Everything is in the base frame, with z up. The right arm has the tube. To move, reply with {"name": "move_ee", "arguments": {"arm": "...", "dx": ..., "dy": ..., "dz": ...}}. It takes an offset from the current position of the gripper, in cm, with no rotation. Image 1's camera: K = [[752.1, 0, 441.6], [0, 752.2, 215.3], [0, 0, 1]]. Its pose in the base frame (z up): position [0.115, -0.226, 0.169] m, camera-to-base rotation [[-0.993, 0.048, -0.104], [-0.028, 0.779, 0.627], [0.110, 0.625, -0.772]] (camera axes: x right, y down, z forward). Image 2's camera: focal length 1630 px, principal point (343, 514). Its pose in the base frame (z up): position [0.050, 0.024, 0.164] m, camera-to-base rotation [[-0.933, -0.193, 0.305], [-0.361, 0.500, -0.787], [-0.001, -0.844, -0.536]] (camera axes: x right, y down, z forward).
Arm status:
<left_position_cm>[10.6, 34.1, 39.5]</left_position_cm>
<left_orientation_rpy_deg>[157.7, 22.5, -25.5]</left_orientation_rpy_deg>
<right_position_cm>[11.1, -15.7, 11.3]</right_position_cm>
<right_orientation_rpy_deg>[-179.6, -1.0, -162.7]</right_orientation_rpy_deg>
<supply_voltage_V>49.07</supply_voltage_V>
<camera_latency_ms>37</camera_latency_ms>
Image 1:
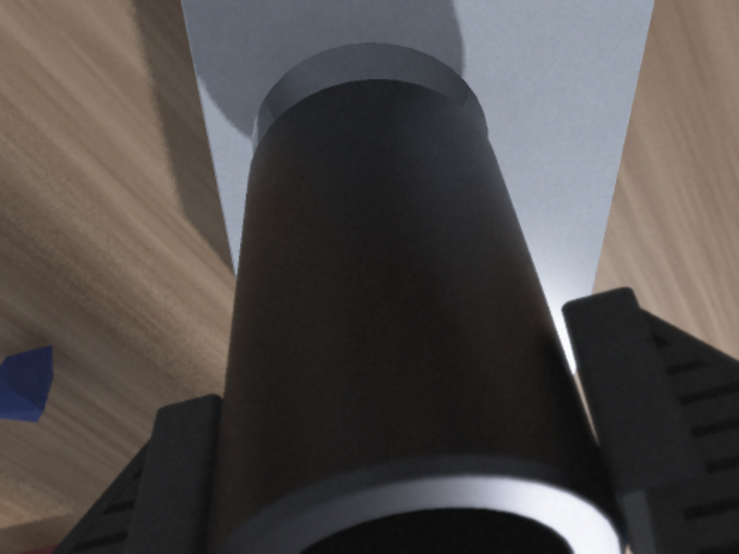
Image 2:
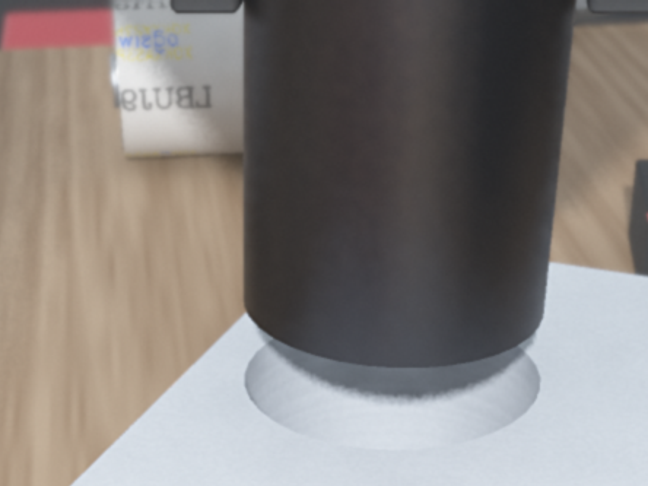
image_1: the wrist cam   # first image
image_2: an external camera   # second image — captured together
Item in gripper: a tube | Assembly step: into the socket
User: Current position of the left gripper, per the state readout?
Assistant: [10.6, 34.1, 39.5]
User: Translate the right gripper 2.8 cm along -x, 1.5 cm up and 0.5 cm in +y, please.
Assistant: {"name": "move_ee", "arguments": {"arm": "right", "dx": -2.8, "dy": 0.5, "dz": 1.5}}
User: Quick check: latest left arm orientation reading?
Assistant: [157.7, 22.5, -25.5]
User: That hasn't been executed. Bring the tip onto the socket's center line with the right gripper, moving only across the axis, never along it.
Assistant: {"name": "move_ee", "arguments": {"arm": "right", "dx": 0.0, "dy": 0.0, "dz": 0.0}}
